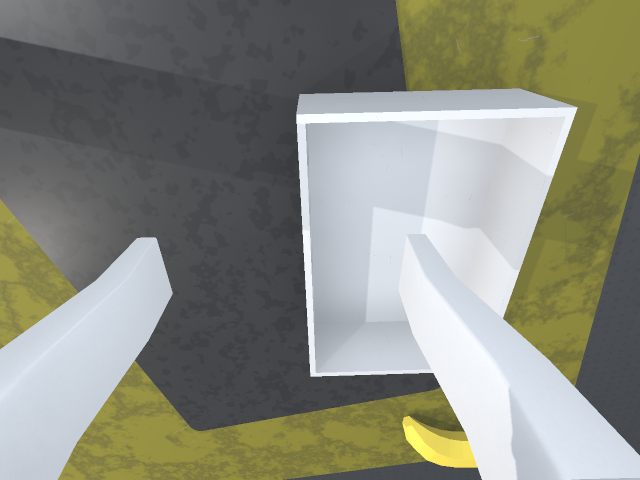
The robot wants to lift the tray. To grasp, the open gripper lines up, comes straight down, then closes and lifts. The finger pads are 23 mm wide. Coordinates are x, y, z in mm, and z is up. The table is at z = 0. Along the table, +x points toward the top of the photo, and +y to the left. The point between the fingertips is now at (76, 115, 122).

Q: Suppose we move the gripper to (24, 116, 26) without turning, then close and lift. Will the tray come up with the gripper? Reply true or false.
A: true

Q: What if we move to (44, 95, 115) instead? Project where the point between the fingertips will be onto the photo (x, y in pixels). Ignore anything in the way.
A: (340, 320)

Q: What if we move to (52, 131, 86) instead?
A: (255, 263)

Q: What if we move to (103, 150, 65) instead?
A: (205, 136)

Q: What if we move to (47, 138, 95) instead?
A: (239, 285)
